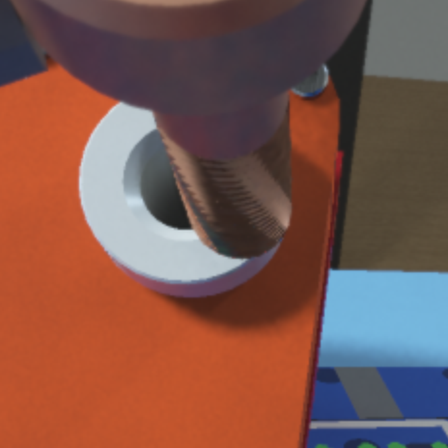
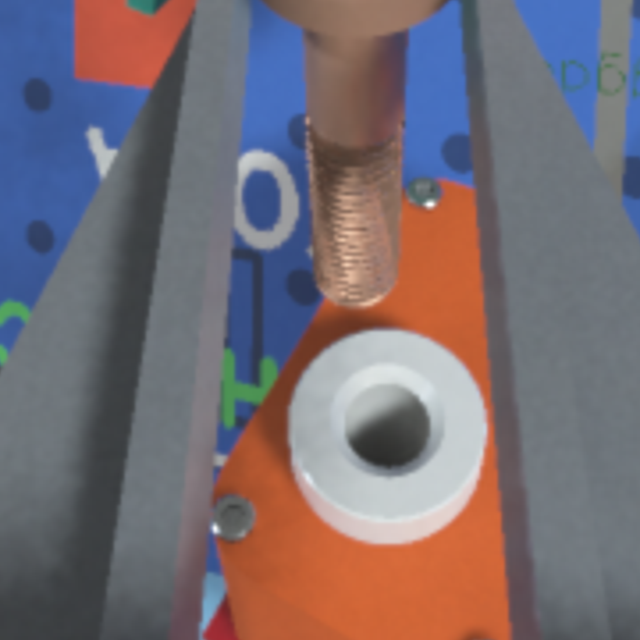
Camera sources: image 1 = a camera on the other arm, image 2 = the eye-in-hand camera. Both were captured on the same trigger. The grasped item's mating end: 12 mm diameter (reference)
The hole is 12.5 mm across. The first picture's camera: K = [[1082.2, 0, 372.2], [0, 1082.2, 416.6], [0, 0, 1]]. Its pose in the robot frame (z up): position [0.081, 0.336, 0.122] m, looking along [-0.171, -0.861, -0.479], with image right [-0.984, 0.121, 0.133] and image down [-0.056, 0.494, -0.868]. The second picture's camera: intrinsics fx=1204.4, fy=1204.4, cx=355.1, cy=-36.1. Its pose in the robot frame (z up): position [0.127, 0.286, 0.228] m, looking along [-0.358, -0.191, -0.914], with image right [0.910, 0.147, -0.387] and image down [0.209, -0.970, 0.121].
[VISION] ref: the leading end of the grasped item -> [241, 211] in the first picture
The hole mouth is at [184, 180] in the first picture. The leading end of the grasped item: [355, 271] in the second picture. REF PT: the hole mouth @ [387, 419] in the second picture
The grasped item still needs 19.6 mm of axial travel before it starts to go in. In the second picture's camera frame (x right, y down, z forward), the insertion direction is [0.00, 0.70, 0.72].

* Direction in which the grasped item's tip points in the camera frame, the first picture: [-0.07, 0.09, 0.99]
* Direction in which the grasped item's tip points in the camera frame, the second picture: [0.00, 0.71, 0.71]
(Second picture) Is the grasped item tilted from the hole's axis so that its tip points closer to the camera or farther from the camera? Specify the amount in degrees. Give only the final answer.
1° closer
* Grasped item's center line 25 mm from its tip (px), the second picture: [355, 164]
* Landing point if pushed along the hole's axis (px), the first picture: [249, 253]
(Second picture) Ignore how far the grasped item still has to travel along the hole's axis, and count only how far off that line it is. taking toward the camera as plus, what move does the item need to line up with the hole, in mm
+12.2 mm
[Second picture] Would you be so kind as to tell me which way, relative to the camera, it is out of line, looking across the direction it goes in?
Away from the camera
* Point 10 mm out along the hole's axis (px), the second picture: [389, 387]
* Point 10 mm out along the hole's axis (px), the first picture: [175, 155]
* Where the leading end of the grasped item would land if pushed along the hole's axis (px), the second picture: [355, 338]
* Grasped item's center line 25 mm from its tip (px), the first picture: [227, 138]
